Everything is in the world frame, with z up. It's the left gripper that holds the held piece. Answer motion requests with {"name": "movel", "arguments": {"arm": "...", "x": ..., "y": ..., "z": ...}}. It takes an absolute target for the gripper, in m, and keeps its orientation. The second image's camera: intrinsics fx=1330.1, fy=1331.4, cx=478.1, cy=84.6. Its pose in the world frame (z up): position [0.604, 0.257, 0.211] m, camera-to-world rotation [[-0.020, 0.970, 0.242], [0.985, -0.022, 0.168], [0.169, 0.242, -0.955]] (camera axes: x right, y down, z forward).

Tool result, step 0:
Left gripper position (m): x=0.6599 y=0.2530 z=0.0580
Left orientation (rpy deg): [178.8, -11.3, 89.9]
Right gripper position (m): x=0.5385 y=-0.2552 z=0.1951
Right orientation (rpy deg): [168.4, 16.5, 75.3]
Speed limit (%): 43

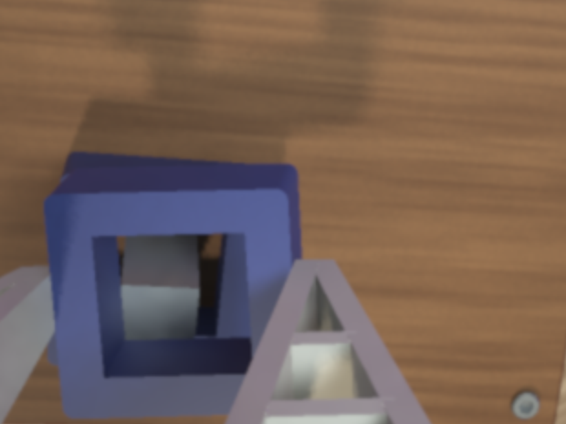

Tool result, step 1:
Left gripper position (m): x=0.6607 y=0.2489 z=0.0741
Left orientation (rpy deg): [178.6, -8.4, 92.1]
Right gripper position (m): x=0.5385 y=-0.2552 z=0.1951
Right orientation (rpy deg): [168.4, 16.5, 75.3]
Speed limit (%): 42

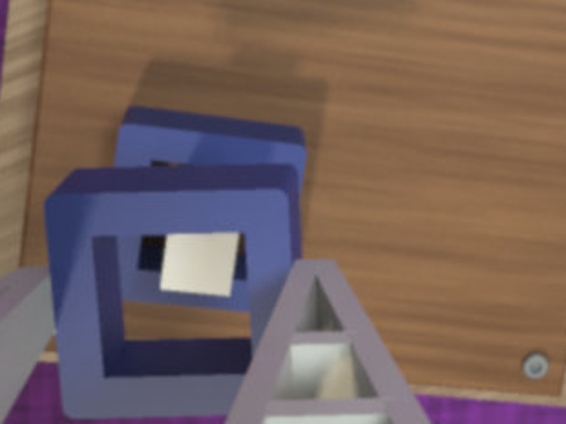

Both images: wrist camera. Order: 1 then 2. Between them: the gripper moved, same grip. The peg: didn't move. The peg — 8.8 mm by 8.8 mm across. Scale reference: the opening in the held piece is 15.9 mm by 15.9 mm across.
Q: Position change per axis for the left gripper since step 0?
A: x=0.0008 y=-0.0041 z=0.0161
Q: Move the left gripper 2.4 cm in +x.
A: {"name": "movel", "arguments": {"arm": "left", "x": 0.6847, "y": 0.2489, "z": 0.0741}}
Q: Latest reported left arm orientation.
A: [178.6, -8.4, 92.1]
